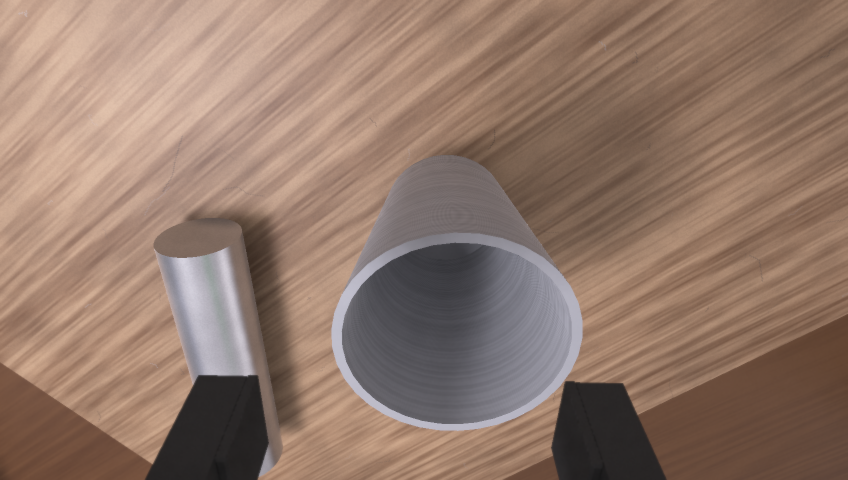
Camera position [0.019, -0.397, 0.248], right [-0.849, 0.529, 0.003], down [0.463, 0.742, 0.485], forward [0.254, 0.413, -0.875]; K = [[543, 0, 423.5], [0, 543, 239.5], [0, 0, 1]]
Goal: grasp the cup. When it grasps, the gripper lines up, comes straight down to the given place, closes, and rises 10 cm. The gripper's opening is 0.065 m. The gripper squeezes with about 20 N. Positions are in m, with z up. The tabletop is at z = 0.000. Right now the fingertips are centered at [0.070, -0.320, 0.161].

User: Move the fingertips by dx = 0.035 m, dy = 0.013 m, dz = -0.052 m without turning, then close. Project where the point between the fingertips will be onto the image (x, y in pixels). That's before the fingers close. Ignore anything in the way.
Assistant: [346, 357]

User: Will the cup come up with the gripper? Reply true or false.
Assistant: false

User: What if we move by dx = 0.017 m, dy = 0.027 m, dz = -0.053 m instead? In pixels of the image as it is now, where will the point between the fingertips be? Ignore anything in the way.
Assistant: [415, 360]

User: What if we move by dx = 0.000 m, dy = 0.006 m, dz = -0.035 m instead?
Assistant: [425, 332]
